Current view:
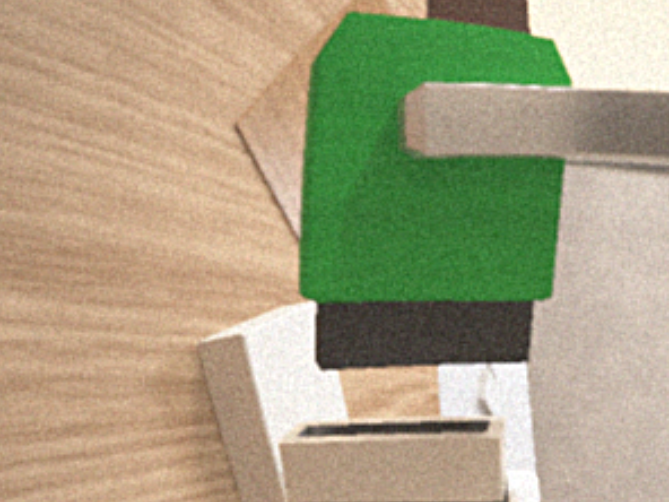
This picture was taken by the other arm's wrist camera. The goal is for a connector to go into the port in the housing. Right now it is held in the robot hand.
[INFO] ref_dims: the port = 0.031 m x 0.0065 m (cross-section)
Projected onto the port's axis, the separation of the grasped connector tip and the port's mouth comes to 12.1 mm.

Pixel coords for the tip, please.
(423, 362)

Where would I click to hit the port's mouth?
(391, 428)

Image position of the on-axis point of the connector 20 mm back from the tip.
(431, 219)

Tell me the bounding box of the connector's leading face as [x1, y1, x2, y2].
[314, 355, 530, 372]

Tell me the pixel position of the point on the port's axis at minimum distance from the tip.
(385, 352)

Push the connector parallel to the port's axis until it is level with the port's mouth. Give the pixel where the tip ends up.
(429, 443)

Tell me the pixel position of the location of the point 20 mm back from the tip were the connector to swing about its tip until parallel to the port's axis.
(416, 219)

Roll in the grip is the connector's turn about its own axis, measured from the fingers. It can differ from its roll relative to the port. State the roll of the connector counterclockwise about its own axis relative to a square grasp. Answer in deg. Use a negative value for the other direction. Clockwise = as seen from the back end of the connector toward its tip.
0

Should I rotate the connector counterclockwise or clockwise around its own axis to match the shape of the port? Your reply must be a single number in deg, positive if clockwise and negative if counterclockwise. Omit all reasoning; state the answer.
26

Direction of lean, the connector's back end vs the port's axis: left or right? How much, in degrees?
6 degrees right

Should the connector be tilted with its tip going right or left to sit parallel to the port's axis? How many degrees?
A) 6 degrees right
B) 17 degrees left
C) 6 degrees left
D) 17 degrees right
A

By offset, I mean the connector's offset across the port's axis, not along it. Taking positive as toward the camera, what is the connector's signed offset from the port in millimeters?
+9.1 mm

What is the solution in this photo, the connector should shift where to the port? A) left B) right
A
